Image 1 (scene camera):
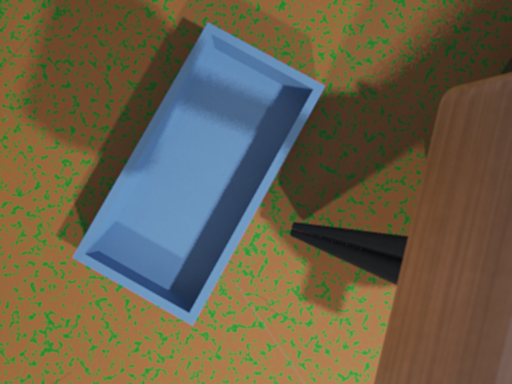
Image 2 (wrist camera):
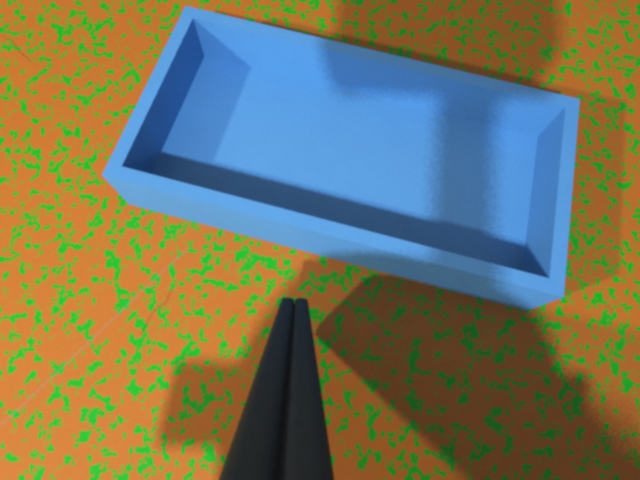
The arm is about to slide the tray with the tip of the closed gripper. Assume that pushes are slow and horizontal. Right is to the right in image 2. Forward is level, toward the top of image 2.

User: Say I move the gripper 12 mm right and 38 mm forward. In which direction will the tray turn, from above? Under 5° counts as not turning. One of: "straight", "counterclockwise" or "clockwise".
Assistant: straight

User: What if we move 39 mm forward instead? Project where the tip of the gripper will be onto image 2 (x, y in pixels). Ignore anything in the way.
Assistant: (297, 183)

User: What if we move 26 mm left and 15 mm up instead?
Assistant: (176, 307)

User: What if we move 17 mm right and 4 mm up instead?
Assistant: (361, 316)
